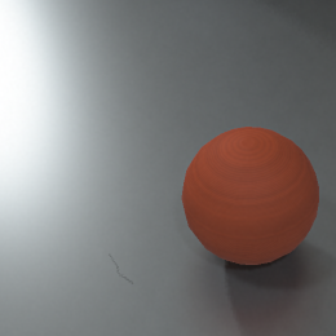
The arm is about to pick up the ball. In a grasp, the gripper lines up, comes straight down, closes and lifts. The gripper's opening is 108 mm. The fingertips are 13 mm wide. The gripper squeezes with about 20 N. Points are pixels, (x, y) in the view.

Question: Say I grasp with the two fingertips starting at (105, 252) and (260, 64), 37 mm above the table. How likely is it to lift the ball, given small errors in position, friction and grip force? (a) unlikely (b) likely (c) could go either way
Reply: a
